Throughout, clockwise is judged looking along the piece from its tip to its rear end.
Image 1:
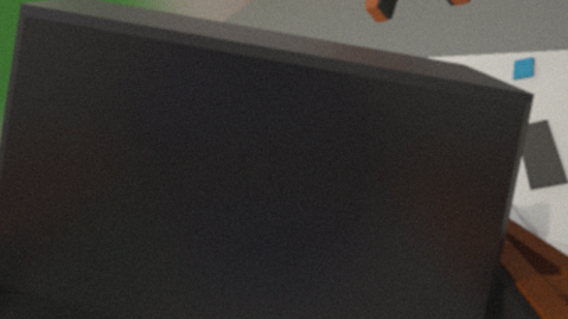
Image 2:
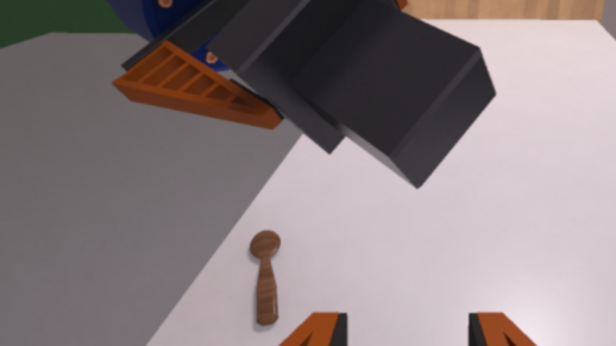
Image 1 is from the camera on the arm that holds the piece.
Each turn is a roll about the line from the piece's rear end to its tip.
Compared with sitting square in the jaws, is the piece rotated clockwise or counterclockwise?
Counterclockwise
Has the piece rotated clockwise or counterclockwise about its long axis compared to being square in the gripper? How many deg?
10° counterclockwise
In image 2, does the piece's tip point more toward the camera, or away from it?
Toward
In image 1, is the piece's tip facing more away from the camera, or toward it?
Away
